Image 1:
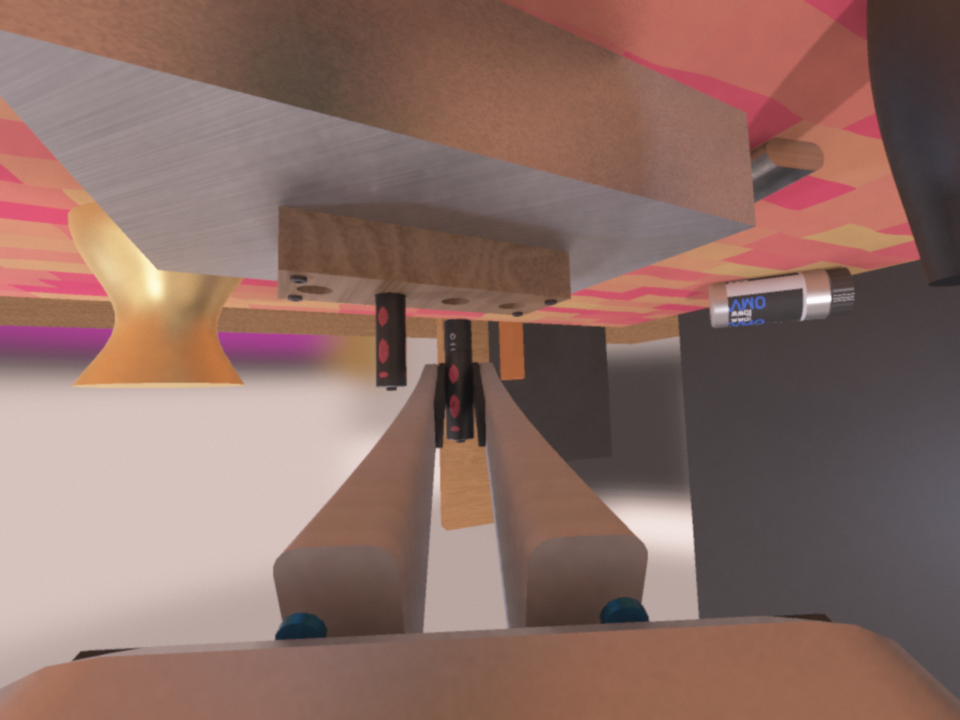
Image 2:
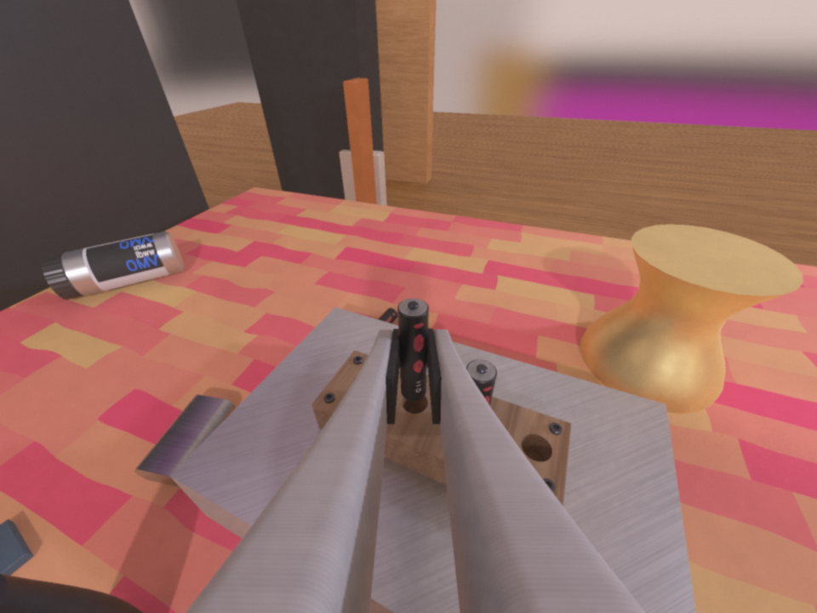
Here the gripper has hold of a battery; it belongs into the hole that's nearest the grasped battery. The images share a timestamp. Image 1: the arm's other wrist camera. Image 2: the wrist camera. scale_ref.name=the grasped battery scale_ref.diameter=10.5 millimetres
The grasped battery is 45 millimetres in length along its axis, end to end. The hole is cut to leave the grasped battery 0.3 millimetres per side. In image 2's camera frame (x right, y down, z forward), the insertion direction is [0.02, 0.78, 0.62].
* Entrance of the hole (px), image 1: [455, 301]
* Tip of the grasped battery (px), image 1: [457, 320]
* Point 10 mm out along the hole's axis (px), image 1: [456, 327]
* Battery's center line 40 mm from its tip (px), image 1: [460, 427]
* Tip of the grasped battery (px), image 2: [413, 390]
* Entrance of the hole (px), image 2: [414, 402]
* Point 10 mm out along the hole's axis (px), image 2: [414, 387]
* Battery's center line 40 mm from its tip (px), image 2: [413, 316]
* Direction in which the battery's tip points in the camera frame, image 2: [0.02, 0.78, 0.62]
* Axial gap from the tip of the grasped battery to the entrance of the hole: 0.0073 m
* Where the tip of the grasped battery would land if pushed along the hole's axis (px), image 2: [413, 401]
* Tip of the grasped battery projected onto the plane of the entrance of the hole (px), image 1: [457, 301]
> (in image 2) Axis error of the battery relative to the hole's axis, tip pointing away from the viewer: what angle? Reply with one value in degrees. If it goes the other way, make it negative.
0
